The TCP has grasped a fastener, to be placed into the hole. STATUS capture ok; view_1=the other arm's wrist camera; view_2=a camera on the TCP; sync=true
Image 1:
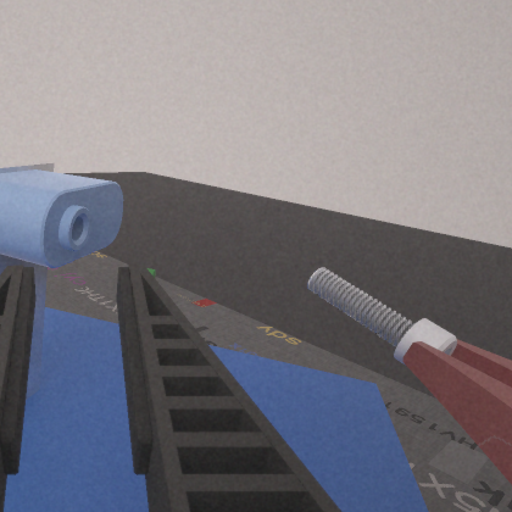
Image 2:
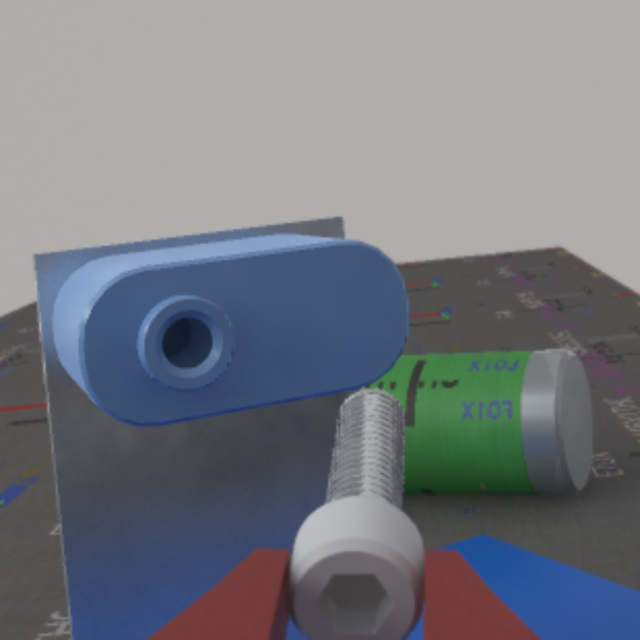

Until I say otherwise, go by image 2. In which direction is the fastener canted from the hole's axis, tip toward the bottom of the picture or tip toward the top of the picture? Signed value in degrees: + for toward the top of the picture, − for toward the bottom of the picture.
17.5

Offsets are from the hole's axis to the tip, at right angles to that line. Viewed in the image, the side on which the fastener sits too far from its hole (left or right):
Right

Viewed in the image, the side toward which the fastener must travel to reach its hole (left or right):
Left
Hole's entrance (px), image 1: (80, 229)
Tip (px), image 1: (316, 278)
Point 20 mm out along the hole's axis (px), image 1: (130, 240)
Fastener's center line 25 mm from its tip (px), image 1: (402, 333)
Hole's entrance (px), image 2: (189, 344)
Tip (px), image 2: (371, 417)
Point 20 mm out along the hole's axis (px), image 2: (216, 358)
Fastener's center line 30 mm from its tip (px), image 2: (357, 573)
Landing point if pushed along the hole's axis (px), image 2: (214, 342)
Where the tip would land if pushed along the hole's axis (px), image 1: (86, 228)

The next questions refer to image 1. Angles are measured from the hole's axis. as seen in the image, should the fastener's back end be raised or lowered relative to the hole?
it should be raised.

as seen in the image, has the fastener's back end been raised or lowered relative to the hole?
it's been lowered.
